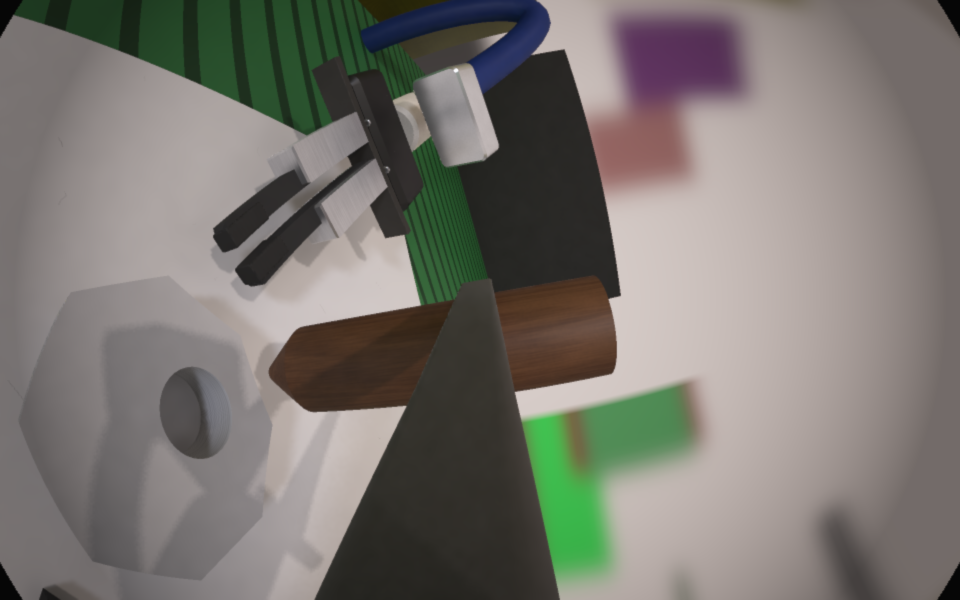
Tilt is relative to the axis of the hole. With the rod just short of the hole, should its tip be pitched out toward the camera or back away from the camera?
Back away from the camera
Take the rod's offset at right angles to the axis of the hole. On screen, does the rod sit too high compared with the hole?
Yes
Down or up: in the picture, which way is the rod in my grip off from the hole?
up
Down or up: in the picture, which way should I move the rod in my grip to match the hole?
down
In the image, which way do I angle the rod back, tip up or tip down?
Tip down
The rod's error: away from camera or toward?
Away from the camera.
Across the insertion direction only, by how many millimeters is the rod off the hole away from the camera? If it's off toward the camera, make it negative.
+30.8 mm
